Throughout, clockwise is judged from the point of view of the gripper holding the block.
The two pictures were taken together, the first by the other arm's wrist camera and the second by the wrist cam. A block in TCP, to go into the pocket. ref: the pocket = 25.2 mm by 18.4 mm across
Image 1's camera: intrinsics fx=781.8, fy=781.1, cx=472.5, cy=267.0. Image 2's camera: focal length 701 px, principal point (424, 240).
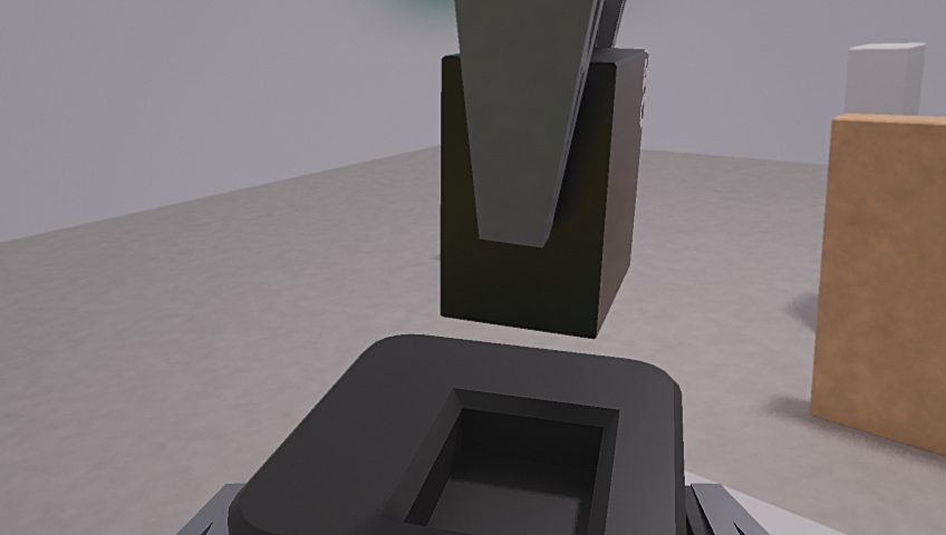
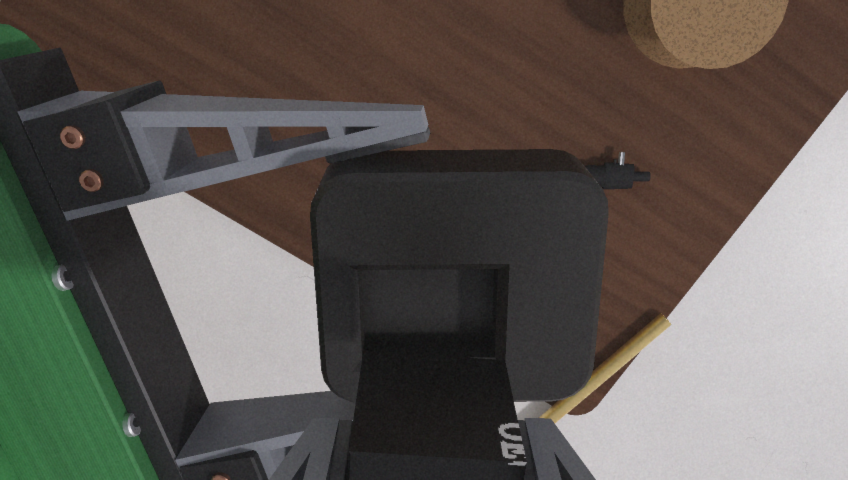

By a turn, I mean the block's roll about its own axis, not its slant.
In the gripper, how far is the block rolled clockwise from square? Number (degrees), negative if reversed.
5.2
